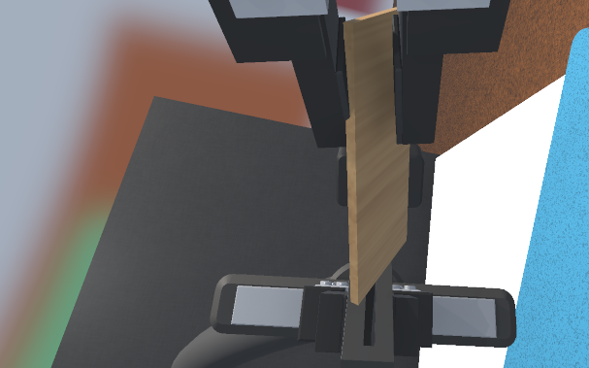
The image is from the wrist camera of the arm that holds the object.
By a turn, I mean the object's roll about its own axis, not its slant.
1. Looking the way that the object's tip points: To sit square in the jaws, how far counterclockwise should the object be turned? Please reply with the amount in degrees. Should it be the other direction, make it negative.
+29
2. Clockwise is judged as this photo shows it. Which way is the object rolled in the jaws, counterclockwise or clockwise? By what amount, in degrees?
29° clockwise
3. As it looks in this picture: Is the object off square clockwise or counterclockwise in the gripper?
Clockwise
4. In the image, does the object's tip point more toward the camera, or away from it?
Away
